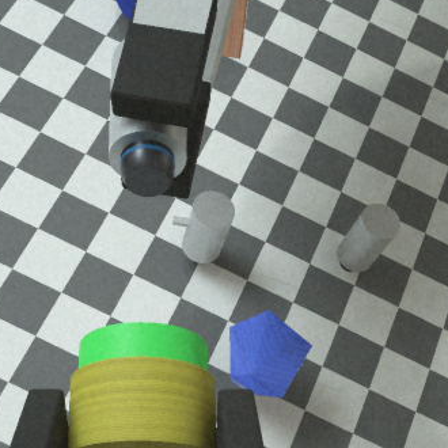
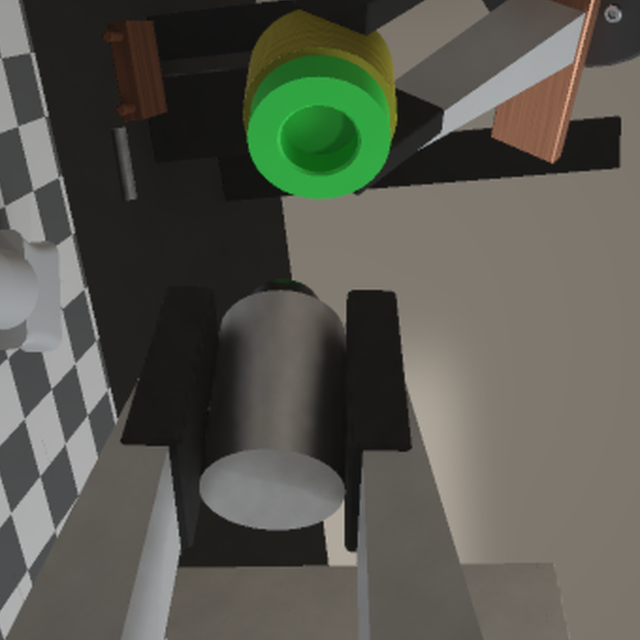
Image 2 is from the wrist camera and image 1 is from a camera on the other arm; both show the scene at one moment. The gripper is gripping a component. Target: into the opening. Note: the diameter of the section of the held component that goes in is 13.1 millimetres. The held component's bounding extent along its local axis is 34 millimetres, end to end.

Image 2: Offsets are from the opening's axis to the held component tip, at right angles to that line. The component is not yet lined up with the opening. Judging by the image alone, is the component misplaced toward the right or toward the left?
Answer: Toward the left

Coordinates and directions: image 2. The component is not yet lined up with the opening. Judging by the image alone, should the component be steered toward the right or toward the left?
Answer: Toward the right
